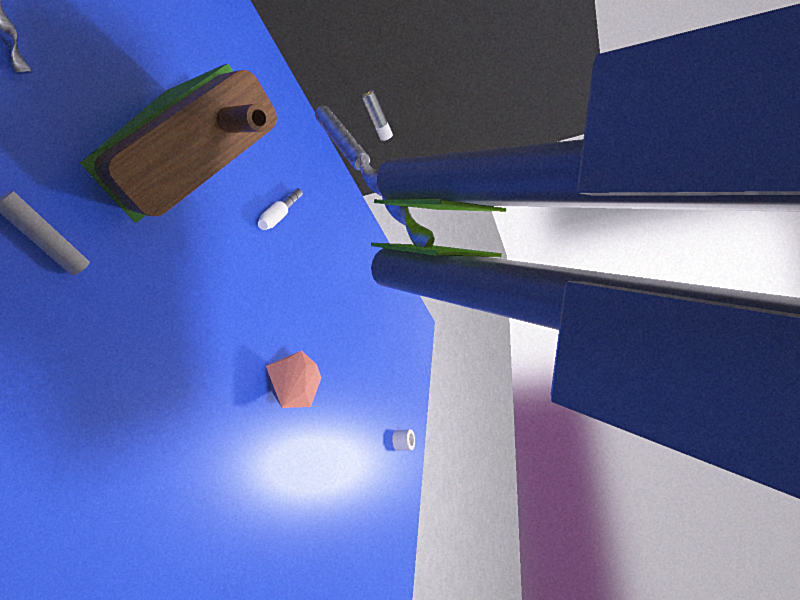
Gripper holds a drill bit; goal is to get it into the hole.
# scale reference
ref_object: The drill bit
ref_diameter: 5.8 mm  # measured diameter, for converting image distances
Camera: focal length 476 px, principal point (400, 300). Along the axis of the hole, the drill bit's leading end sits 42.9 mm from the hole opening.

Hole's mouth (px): (259, 117)
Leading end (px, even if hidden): (322, 113)
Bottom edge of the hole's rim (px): (260, 126)
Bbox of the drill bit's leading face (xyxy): [315, 106, 328, 119]
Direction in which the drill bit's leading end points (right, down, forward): [-0.45, -0.67, 0.58]
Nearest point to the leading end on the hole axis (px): (322, 113)
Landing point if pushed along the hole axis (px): (259, 117)
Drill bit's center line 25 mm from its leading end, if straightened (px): (369, 109)
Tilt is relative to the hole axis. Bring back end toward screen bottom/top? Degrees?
Toward screen top, 26°
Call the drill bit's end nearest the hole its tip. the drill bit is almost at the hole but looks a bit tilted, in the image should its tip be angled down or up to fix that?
its tip should be angled down.
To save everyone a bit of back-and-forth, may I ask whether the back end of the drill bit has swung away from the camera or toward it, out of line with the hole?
Toward
